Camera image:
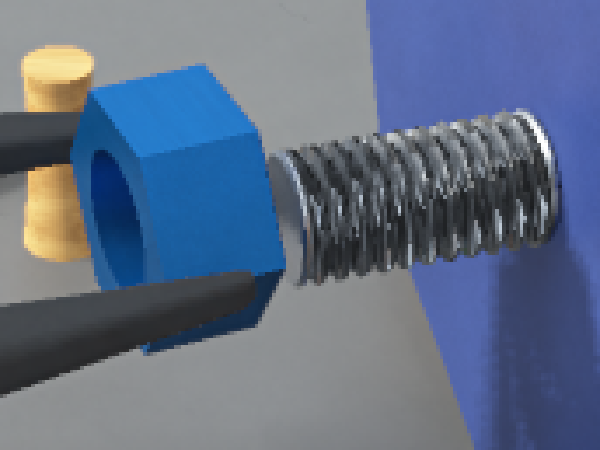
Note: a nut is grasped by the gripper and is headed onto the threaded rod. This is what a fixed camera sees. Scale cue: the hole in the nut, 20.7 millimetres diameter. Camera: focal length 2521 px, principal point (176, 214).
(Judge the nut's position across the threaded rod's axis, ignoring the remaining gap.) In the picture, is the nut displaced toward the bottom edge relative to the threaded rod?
No
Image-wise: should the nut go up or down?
Down
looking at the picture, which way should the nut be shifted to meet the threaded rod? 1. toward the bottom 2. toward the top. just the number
1
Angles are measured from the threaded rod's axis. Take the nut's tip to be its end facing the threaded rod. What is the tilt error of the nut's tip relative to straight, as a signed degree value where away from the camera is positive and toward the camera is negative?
+5°
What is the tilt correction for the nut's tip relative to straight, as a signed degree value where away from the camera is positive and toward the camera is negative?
-5°
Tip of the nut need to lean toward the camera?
Yes
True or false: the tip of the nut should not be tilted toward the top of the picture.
True
